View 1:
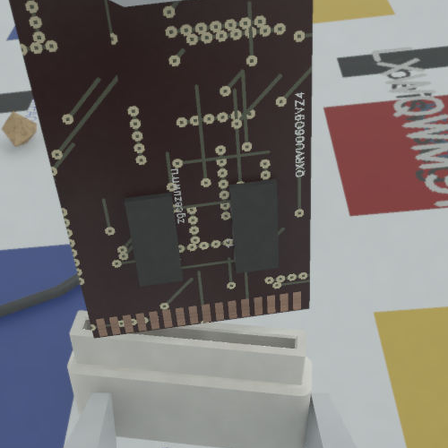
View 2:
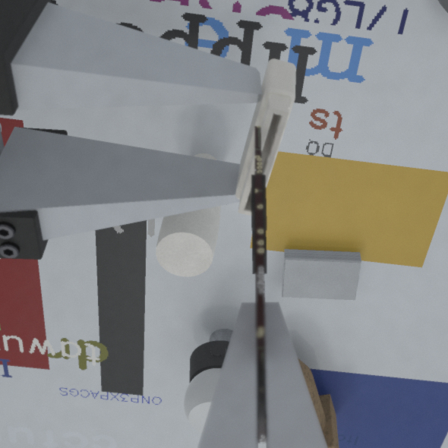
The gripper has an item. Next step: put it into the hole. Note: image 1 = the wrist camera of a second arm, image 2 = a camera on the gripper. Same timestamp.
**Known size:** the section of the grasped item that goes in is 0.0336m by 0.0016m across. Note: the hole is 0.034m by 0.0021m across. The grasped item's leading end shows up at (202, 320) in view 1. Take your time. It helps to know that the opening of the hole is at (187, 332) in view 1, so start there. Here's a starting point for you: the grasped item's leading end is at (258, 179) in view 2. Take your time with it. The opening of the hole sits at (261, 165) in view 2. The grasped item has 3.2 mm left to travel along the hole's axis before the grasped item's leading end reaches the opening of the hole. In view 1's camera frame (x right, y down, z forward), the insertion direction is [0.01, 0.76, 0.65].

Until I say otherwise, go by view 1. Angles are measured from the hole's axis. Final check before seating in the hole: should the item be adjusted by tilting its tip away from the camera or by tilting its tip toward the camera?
It should be adjusted by tilting its tip 4° away from the camera.
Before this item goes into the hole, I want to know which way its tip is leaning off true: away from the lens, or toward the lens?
Toward the lens
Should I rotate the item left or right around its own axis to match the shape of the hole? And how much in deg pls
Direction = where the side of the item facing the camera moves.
Left, 14 degrees
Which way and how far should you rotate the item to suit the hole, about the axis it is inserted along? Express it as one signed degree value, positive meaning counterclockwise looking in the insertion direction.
-14°
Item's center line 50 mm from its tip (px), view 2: (260, 319)
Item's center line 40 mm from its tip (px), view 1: (173, 77)
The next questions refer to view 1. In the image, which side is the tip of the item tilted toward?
Right
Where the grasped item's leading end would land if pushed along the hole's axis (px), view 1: (202, 334)
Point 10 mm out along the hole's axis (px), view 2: (259, 188)
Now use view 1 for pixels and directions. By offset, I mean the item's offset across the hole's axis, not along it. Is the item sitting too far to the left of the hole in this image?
No
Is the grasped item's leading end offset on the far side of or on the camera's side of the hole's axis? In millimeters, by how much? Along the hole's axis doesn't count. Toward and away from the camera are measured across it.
Camera's side, 0.6 mm
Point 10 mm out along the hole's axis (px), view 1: (185, 287)
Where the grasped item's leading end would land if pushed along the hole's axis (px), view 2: (259, 172)
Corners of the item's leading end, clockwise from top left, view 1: (94, 332), (307, 302), (309, 309), (94, 339)
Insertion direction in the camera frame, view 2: [0.05, -0.61, 0.79]
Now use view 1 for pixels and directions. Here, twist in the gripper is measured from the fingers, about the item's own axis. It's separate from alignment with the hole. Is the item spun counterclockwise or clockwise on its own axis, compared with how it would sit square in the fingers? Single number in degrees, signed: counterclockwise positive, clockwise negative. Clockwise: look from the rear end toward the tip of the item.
0
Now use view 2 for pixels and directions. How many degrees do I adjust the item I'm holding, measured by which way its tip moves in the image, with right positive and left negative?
4°
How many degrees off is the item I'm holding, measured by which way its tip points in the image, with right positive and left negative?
-4°
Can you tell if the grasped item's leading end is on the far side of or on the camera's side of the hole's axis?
Far side
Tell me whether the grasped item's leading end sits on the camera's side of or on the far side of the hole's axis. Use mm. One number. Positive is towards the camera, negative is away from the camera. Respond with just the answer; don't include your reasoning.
-2.3
